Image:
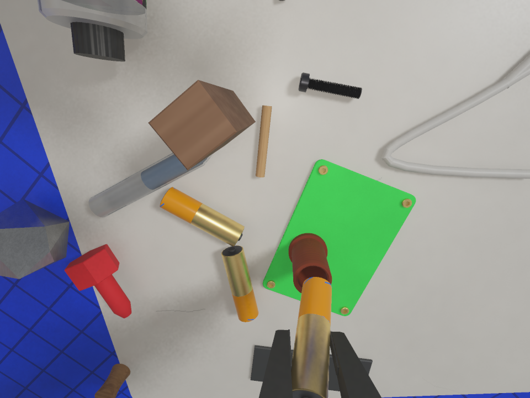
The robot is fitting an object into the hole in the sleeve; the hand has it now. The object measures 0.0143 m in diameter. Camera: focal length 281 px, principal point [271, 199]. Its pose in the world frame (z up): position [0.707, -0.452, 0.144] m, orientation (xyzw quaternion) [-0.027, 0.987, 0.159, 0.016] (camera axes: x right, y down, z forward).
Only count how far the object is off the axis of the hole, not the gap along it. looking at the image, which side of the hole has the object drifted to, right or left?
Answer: right
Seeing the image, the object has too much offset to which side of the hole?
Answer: The right
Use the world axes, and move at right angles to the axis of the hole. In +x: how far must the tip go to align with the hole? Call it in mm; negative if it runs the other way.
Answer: +1
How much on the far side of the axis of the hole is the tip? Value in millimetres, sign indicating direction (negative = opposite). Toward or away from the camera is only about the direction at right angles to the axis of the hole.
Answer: -3
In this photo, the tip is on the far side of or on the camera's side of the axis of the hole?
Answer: camera's side
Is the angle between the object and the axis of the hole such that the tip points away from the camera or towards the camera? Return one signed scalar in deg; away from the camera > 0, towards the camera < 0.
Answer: -13.2
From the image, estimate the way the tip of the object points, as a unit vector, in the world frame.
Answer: [-0.15, -0.27, -0.95]
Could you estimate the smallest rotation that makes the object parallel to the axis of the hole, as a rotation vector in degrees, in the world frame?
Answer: [16, -9, 0]
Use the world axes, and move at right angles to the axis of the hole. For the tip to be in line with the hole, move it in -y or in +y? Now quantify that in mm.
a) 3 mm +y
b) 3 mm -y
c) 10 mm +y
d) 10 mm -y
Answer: a
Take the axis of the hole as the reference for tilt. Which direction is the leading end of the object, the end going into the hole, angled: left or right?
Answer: right
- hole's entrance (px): [312, 280]
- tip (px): [317, 286]
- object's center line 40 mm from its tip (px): [309, 370]
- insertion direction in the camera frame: [0.04, -0.31, 0.95]
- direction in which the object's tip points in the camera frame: [0.20, -0.54, 0.82]
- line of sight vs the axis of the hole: 34.6°
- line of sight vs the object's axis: 50.1°
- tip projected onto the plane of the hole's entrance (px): [315, 274]
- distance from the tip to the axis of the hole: 3 mm
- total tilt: 17.9°
